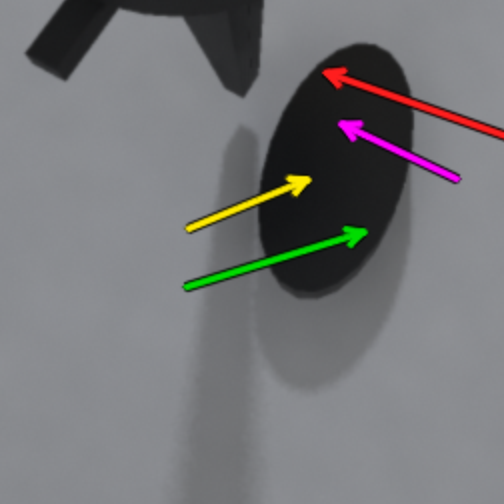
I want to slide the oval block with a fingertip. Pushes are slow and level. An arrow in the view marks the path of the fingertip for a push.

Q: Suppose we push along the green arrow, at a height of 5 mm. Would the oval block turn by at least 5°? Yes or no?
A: Yes

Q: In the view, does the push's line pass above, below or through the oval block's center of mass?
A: Below it

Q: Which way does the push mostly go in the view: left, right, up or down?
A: right

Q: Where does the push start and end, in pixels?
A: From (186, 287) to (363, 232)
